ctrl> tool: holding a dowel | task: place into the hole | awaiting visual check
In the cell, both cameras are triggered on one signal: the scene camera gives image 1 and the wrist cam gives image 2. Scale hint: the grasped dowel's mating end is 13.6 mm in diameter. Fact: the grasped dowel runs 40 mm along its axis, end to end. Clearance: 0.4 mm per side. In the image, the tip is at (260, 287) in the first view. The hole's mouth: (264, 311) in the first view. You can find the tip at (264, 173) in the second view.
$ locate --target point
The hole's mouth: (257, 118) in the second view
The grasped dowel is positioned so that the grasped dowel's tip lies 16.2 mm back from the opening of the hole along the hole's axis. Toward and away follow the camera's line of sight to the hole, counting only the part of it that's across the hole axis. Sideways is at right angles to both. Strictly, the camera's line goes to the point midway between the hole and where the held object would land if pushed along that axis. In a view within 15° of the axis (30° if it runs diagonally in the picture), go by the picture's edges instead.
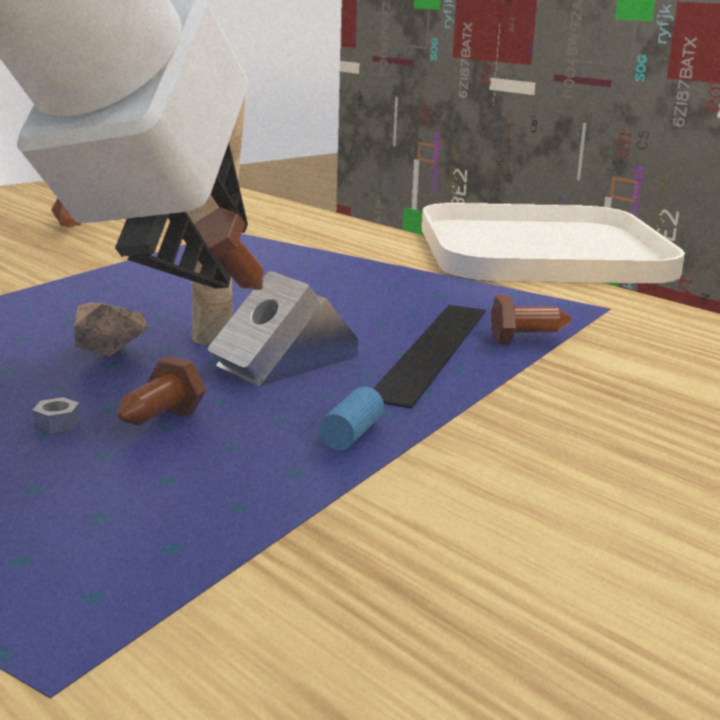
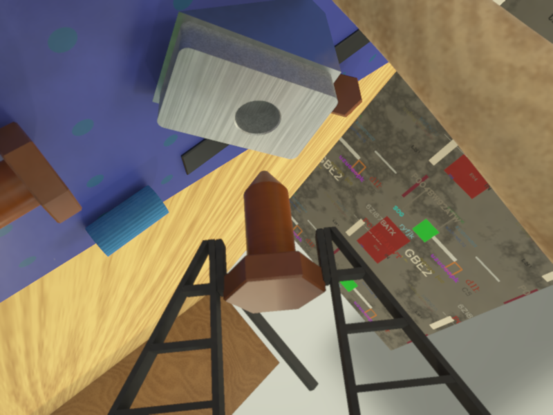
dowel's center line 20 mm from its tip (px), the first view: (236, 259)
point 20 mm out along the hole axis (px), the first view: (241, 285)
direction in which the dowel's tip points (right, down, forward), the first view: [0.45, 0.56, 0.69]
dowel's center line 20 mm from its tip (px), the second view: (269, 229)
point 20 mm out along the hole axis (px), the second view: (261, 167)
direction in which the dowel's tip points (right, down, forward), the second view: [-0.09, -0.83, 0.55]
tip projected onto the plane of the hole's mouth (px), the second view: (260, 135)
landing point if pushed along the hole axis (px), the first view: (278, 308)
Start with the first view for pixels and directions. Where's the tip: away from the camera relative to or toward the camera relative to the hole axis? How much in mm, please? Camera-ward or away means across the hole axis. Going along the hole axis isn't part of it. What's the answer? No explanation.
5.0 mm toward
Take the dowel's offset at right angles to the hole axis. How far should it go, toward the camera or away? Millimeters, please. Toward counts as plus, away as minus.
-5.0 mm
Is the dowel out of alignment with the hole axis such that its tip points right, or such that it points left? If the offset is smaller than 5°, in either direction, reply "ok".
ok
